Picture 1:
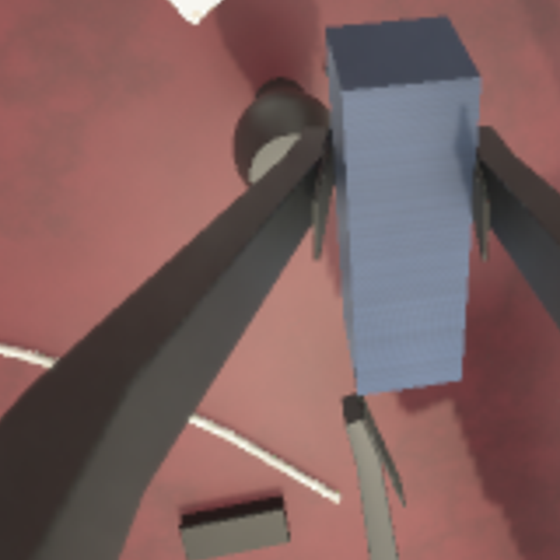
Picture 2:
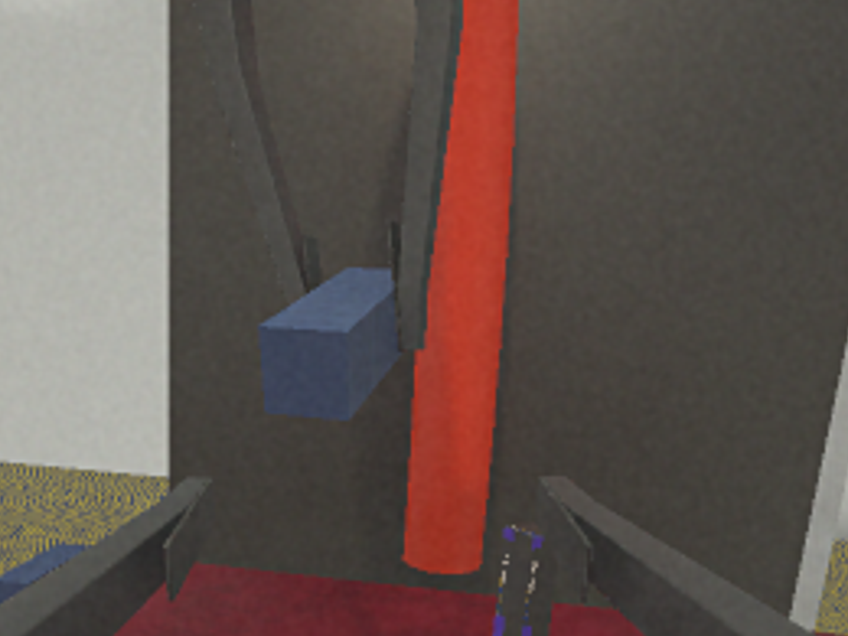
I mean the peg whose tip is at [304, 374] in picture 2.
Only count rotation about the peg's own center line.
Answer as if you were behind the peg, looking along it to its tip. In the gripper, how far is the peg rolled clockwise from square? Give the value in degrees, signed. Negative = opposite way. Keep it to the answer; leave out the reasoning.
-10
